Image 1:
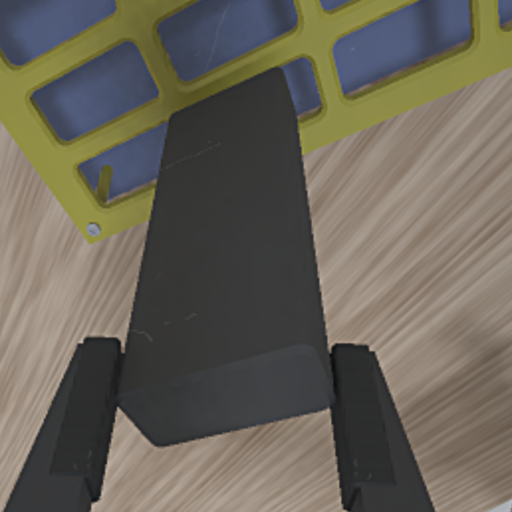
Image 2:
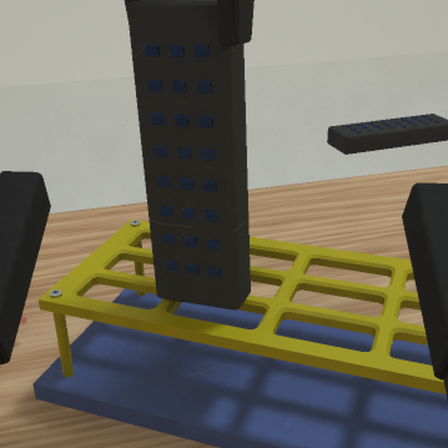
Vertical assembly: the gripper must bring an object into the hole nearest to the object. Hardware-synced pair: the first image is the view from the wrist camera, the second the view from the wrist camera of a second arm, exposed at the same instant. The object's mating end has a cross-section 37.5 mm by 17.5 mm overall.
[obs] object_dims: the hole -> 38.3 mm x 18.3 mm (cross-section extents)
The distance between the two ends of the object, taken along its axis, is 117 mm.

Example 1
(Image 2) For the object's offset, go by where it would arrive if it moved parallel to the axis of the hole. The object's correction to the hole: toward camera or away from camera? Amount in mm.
Toward camera, 6.0 mm.

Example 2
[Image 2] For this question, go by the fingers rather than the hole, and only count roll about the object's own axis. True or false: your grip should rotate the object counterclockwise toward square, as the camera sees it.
False

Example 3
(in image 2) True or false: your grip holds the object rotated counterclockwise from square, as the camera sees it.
True

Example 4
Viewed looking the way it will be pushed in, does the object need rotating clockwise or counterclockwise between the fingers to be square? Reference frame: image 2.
clockwise

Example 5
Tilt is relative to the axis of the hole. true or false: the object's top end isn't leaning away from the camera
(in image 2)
false

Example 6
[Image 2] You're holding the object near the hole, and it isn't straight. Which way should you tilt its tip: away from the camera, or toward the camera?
away

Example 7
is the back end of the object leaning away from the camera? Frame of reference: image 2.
yes

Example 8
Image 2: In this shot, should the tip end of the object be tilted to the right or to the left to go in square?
It should be tilted to the left.

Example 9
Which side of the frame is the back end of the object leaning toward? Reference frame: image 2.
Left

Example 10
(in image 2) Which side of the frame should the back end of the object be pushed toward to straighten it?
Right

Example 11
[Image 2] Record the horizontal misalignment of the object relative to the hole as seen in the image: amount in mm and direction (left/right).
5.6 mm left
